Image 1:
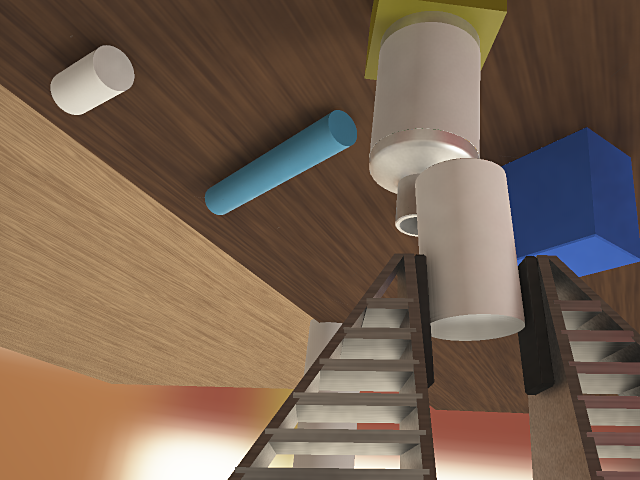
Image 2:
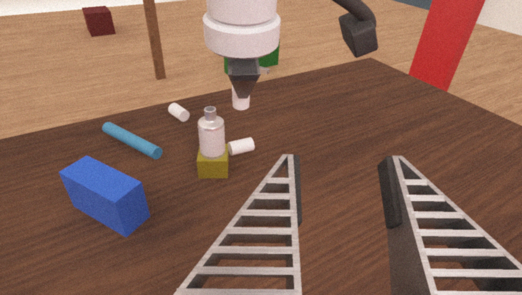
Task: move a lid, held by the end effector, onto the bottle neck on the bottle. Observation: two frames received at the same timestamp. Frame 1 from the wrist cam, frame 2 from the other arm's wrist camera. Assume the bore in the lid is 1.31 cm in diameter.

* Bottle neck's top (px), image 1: (420, 226)

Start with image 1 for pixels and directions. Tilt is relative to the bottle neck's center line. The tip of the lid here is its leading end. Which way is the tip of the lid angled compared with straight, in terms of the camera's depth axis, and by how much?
Toward the camera, 2°

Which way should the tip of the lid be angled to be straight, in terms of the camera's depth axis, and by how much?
Away from the camera, 2°
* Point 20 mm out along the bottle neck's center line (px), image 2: (208, 91)
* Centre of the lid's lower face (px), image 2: (241, 105)
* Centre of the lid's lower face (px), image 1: (459, 180)

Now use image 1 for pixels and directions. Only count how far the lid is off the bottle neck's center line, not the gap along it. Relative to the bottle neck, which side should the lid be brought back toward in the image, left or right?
Left

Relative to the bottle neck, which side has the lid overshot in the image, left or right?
Right
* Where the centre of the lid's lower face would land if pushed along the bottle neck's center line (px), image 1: (460, 157)
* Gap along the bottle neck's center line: 5 mm
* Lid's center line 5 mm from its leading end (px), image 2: (241, 101)
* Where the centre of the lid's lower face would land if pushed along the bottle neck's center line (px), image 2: (241, 109)
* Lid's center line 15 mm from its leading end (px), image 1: (466, 250)

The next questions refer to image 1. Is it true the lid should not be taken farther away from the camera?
No
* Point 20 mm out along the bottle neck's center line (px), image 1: (416, 302)

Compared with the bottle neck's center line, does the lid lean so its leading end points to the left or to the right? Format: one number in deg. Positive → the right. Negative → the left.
-6

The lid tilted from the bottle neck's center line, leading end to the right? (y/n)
No
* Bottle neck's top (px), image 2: (210, 108)
